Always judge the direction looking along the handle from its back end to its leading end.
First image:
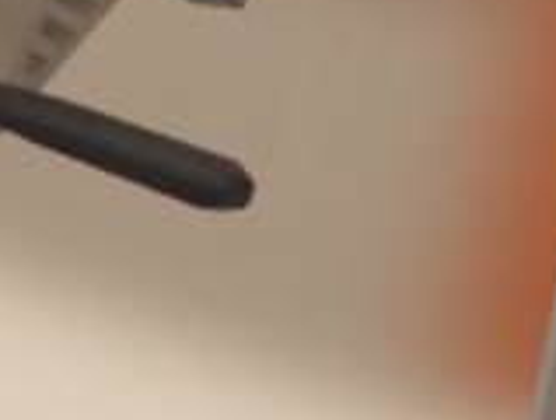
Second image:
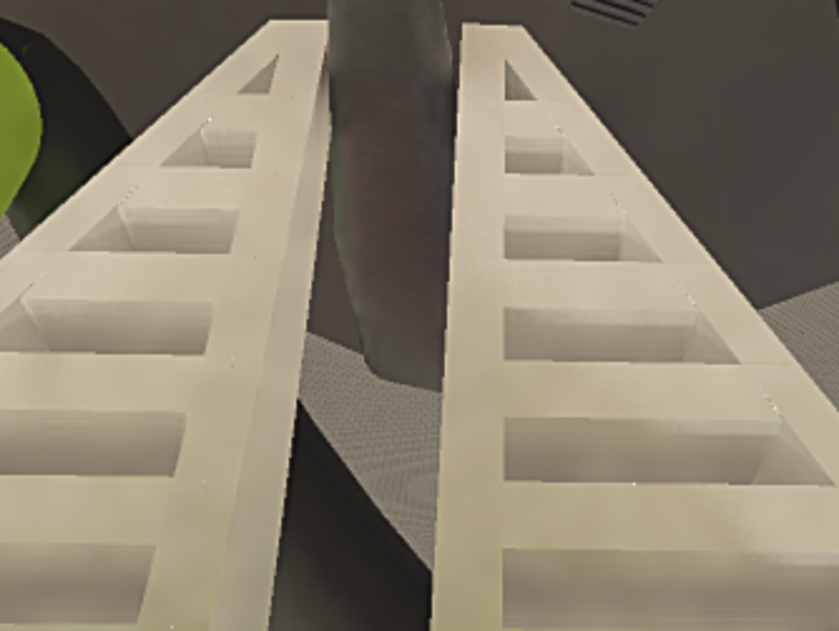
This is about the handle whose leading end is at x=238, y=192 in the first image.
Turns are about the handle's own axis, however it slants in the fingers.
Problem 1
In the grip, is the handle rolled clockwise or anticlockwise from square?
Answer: Clockwise

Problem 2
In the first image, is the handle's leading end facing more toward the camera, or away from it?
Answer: Toward
